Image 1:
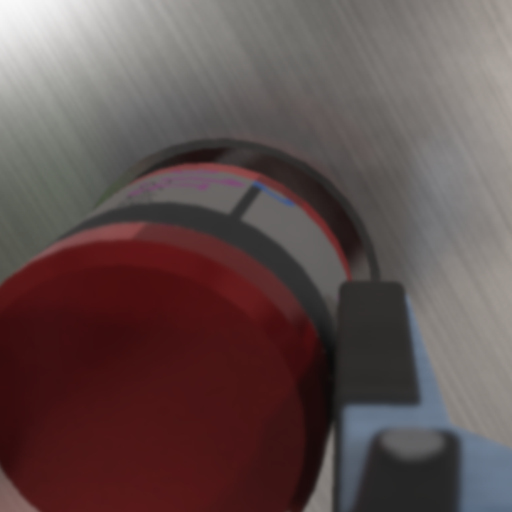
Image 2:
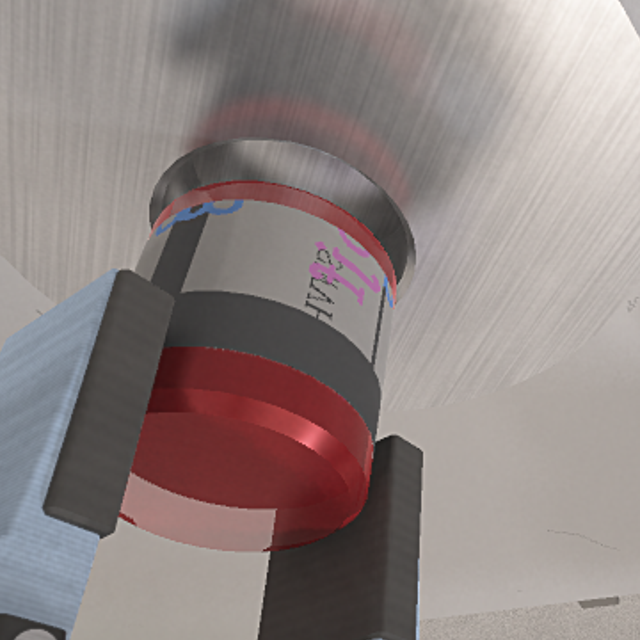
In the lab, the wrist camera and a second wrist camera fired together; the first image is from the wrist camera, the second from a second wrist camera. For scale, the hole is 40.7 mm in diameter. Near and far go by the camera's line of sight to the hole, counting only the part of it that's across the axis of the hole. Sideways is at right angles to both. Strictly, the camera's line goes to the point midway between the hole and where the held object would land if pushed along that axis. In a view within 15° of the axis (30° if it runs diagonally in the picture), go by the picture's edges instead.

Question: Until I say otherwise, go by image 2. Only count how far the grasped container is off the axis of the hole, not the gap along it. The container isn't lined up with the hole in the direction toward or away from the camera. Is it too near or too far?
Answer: Too near
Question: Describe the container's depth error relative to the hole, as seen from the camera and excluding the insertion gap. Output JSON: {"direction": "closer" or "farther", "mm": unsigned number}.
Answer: {"direction": "closer", "mm": 1}
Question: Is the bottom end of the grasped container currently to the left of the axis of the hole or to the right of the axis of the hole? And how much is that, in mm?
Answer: 0 mm
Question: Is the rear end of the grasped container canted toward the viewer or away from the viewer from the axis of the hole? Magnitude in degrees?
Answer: 0.1° toward
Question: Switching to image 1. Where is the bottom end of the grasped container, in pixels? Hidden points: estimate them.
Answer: [214, 300]
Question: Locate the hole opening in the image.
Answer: [227, 291]
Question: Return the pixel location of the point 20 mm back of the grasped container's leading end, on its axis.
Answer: [181, 352]
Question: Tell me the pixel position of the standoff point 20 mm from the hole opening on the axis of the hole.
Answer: [198, 339]
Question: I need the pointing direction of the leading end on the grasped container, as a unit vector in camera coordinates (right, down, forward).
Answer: [0.04, -0.27, 0.96]
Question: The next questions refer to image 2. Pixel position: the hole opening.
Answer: [286, 246]
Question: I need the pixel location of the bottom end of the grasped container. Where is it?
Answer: [278, 268]
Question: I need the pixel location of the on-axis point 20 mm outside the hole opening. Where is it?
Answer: [262, 335]
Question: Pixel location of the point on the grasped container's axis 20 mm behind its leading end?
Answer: [253, 361]
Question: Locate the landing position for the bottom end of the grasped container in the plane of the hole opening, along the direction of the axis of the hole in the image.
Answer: [285, 243]
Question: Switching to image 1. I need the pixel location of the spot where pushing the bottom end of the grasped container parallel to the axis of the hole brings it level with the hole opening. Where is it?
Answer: [222, 287]
